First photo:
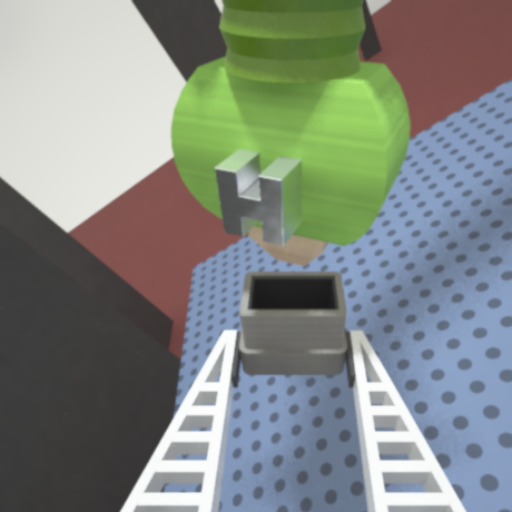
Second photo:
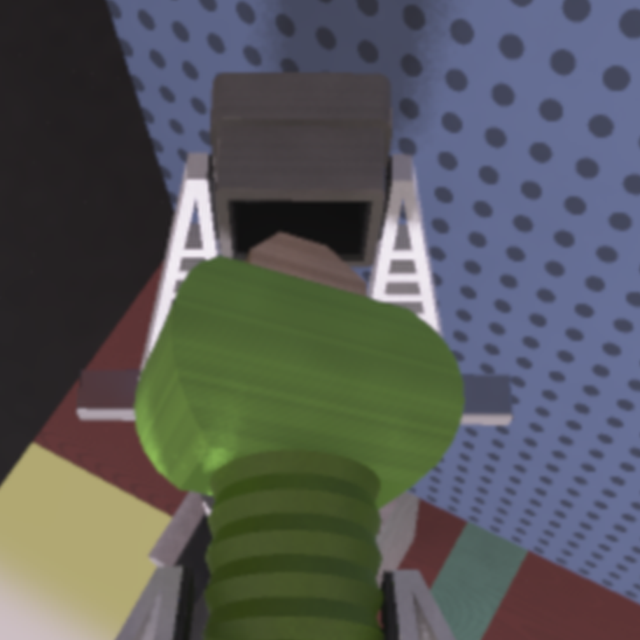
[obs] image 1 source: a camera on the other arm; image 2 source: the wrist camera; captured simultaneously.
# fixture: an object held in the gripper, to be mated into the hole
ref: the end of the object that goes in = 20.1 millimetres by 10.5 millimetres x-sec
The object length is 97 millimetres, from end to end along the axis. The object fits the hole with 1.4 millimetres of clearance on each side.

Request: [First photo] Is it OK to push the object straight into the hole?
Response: No. Twist the object 22° anticlockwise, as seen from its back end. Shift the object 5.0 mm toward the viewer. Then slide it straight in.

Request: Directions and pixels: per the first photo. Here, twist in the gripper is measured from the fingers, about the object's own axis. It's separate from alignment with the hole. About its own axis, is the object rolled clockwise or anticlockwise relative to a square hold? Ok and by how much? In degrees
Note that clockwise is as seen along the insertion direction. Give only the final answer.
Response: 22° clockwise
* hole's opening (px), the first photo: x=293, y=291
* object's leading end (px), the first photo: x=292, y=258
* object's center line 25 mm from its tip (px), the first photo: x=292, y=165
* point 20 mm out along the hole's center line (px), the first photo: x=293, y=227
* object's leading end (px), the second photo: x=298, y=248
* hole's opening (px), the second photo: x=299, y=232
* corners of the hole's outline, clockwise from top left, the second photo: x=232, y=203, x=367, y=204, x=360, y=258, x=236, y=257
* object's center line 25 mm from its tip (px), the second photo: x=296, y=378
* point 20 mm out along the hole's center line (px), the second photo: x=297, y=329
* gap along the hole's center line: 7.6 mm
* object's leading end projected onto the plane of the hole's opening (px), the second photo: x=298, y=211
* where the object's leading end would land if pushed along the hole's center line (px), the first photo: x=292, y=280

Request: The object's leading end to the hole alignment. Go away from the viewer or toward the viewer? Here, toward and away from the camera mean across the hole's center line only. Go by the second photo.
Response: away

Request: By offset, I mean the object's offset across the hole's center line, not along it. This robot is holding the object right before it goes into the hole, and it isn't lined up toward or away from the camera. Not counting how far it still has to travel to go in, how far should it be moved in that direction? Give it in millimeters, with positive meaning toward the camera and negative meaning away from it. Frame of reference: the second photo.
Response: -5.0 mm
